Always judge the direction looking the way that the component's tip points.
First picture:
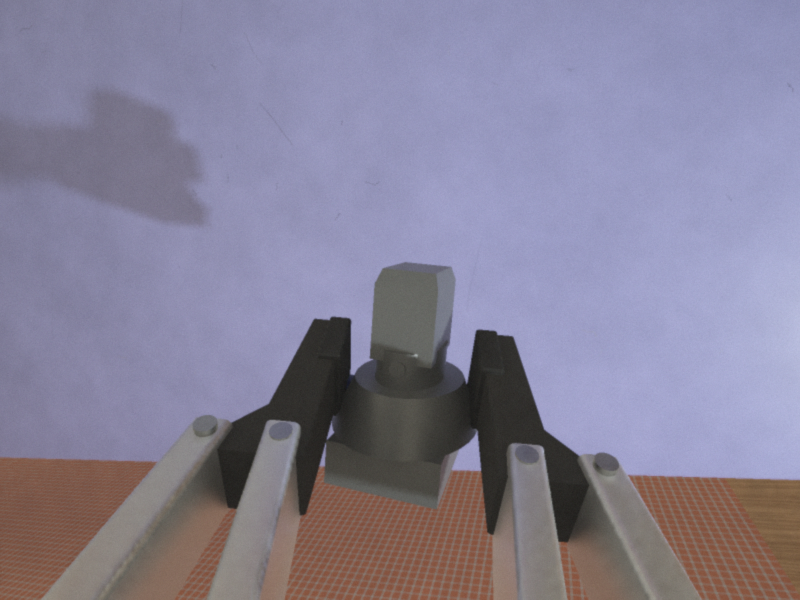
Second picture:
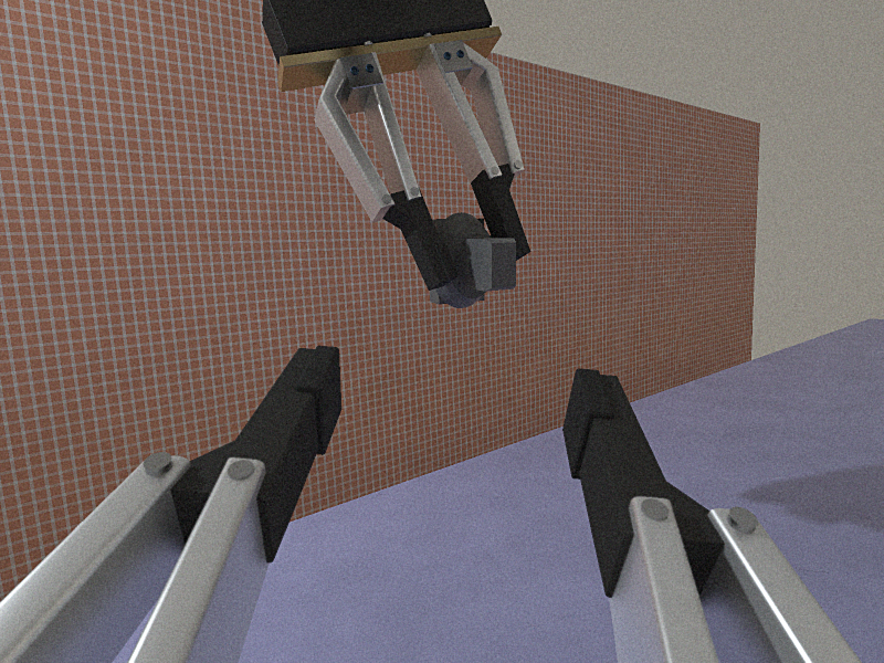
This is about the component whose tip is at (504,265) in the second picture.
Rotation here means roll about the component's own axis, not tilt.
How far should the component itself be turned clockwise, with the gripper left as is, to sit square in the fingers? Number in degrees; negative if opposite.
14
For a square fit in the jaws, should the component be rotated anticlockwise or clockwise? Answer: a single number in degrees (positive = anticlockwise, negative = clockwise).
-14
